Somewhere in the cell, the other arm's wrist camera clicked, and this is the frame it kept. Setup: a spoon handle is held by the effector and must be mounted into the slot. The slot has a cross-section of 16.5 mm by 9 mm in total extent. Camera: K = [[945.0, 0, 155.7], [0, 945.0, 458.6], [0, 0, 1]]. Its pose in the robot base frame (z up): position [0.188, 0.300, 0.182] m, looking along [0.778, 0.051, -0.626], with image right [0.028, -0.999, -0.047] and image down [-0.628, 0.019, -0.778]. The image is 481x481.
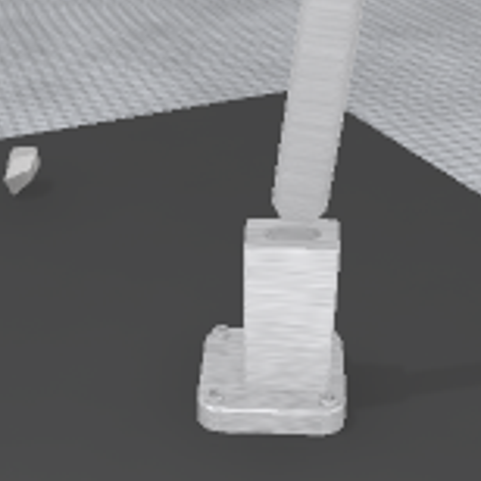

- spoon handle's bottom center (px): [297, 218]
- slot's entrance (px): [291, 233]
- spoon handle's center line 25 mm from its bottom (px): [311, 131]
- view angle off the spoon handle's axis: 66°
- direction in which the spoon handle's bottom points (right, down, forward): [-0.06, 0.77, 0.63]
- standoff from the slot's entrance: 7.0 mm
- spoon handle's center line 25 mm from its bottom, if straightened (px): [301, 131]
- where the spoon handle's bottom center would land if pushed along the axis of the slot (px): [295, 241]
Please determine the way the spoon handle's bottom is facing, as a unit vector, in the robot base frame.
[0.00, 0.11, -0.99]
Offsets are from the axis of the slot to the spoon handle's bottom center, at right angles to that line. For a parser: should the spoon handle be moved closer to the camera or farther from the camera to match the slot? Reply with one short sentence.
It should be moved farther from the camera.
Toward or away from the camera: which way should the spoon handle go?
Away from the camera
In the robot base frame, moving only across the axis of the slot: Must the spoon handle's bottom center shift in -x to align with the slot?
no
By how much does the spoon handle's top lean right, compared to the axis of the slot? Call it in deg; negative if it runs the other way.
6
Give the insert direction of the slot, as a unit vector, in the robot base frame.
[0.00, 0.00, -1.00]
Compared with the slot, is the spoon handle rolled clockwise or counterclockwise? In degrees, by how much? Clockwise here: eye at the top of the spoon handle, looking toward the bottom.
clockwise, 8°
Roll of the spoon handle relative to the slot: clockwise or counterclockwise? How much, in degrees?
clockwise, 8°
